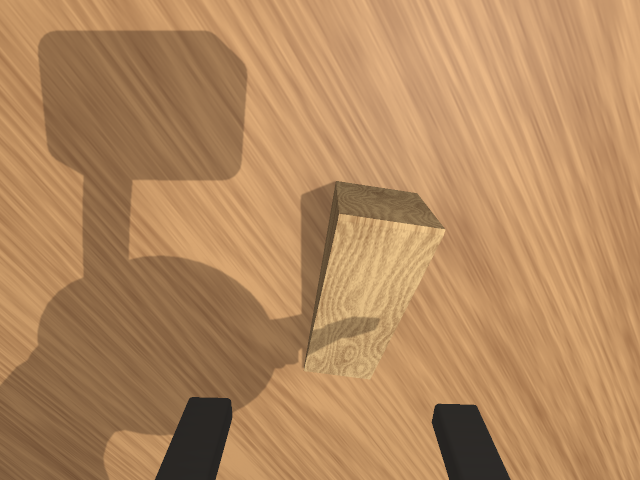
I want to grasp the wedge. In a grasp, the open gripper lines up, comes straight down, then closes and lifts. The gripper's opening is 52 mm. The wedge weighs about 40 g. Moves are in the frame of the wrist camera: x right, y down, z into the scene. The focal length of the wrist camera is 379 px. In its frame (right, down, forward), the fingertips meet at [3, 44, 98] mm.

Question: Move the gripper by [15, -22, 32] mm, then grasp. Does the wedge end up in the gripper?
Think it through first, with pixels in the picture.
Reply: Open fingertips: [298, 303] and [449, 307]
Their height above the table: 36 mm
Way in: clear.
Between the pads: nothing. They close 7 mm short of it.
Answer: No

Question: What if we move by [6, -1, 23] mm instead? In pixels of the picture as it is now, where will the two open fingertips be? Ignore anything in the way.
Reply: [269, 372] and [431, 376]

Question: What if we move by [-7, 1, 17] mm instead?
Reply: [222, 386] and [394, 390]
